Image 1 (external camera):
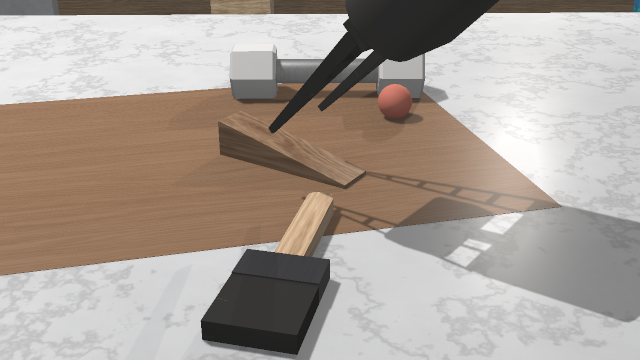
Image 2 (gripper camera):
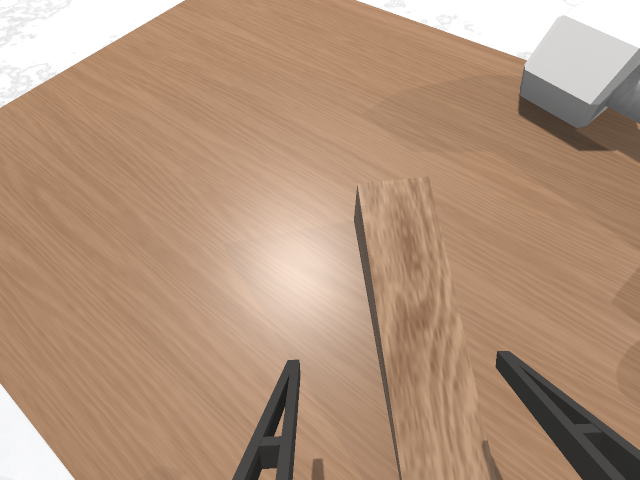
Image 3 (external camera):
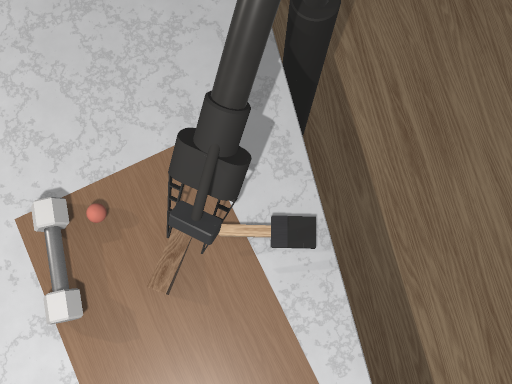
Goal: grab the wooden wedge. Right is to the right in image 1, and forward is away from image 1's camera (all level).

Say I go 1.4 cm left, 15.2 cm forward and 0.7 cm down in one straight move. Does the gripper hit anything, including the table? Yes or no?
No
